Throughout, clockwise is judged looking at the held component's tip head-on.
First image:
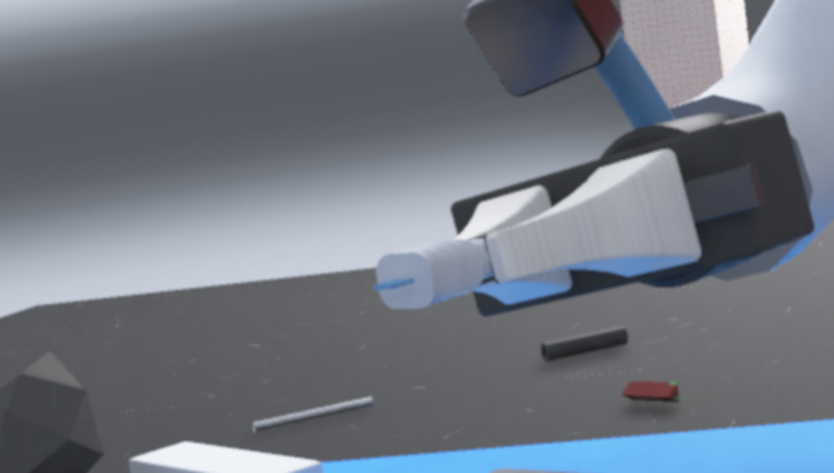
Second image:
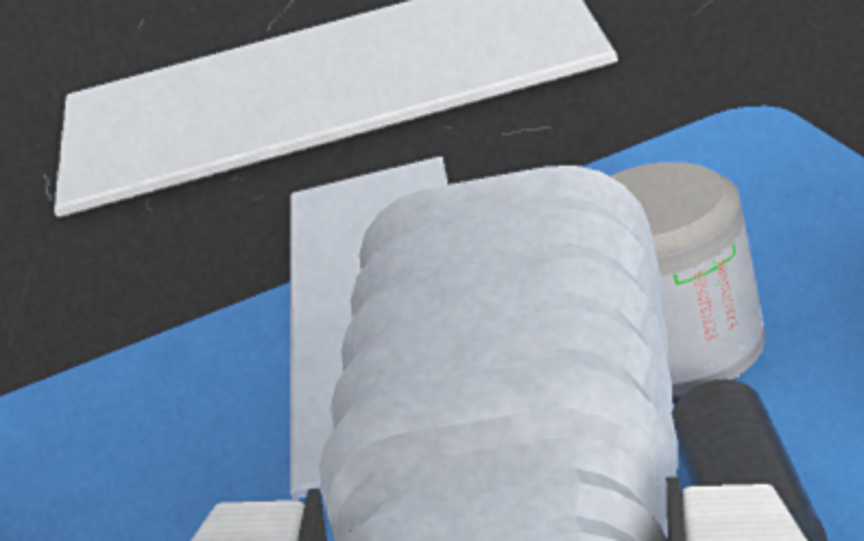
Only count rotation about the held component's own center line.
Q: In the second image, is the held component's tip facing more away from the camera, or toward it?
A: Away
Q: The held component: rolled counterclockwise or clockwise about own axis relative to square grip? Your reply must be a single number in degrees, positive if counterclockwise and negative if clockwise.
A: -9
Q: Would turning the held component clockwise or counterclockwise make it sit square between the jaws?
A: Counterclockwise
